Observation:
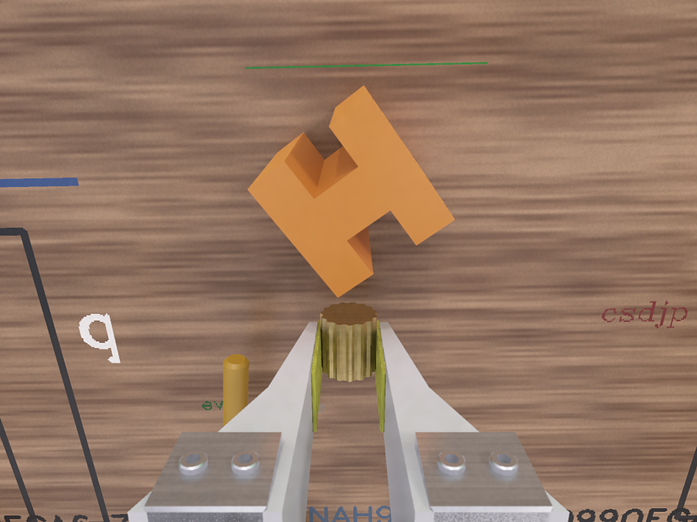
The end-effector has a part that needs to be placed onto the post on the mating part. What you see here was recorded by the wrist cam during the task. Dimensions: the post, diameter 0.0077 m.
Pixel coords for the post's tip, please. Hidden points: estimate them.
(236, 359)
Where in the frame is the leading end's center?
(348, 366)
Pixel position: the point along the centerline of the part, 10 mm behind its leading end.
(348, 337)
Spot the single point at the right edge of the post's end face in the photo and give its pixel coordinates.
(245, 359)
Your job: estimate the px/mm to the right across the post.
3.3
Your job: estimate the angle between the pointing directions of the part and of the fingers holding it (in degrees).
90
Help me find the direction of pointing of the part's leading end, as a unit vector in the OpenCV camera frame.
[0.00, 0.95, 0.31]
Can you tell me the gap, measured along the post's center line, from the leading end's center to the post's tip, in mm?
1.8
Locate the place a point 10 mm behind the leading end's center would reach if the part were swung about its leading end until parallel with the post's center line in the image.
(352, 338)
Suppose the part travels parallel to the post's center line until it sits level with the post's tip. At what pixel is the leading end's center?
(348, 371)
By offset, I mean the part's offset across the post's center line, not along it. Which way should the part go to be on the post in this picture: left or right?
left
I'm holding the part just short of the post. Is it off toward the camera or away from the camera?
It's off toward the camera.
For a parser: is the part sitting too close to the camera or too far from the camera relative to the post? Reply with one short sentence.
It is too close to the camera.
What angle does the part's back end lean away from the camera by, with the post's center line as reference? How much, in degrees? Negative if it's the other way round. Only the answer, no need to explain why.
5
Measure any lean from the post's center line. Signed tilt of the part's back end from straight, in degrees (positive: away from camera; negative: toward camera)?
+5°
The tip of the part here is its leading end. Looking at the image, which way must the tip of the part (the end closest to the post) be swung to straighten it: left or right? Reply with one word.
left
